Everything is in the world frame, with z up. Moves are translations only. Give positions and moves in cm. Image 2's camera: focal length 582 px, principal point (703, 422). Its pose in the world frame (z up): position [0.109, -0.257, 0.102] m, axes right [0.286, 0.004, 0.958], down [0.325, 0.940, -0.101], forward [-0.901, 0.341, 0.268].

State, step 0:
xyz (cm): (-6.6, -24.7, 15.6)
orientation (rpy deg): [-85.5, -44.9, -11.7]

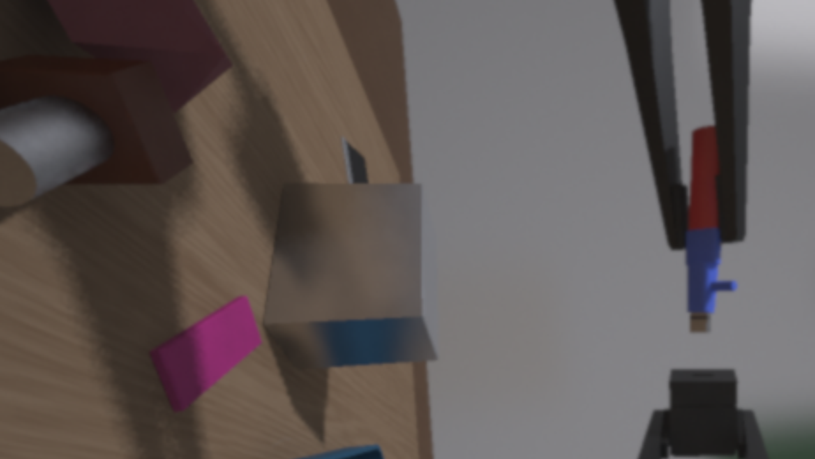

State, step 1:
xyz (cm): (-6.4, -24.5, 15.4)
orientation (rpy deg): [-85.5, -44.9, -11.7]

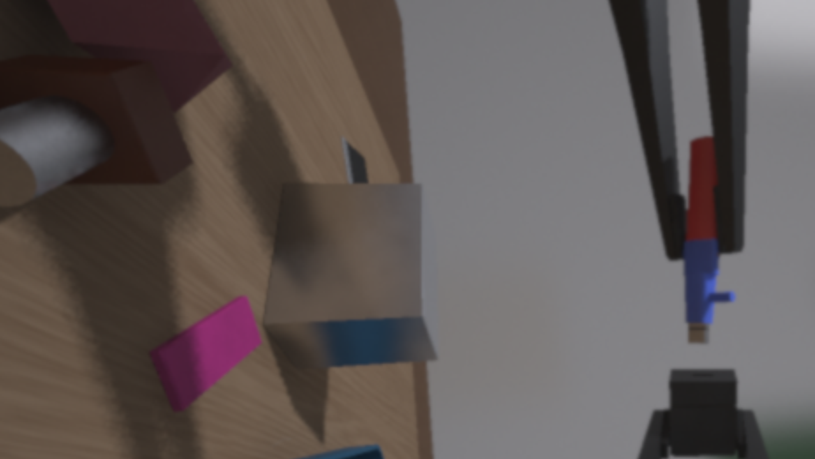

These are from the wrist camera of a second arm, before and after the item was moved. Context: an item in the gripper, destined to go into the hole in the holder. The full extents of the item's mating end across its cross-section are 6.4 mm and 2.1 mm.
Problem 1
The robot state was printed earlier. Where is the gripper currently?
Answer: (-6.4, -24.5, 15.4)

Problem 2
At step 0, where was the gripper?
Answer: (-6.6, -24.7, 15.6)

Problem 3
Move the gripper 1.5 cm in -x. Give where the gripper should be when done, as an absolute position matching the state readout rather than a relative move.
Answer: (-7.9, -24.5, 15.4)
